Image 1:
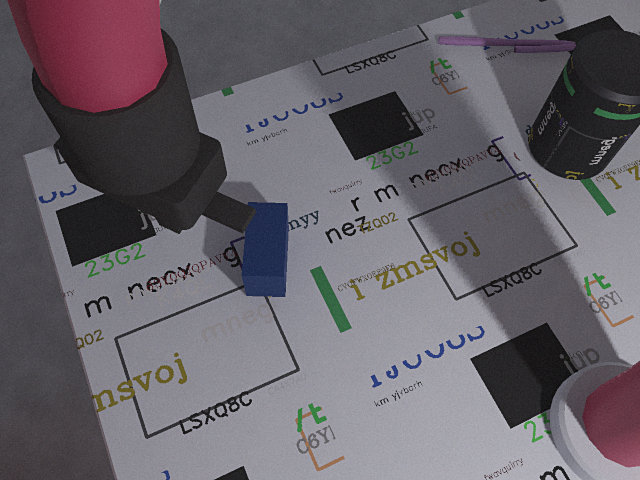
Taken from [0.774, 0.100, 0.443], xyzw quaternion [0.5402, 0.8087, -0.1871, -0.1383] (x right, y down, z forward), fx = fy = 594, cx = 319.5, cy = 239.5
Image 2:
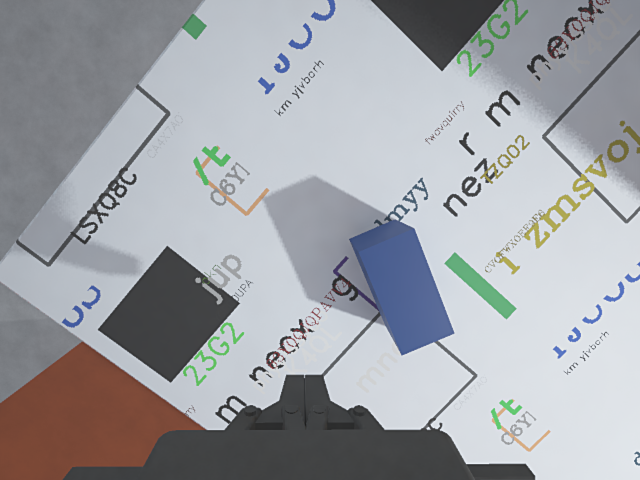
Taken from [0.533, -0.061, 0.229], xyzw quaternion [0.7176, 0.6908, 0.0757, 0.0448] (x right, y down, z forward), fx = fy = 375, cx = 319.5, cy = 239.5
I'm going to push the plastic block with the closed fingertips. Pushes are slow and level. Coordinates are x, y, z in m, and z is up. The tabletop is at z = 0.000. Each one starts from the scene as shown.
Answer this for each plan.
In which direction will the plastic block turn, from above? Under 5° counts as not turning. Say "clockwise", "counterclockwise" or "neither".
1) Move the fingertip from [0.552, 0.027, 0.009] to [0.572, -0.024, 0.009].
counterclockwise
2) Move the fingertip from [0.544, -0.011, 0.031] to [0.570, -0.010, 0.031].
neither
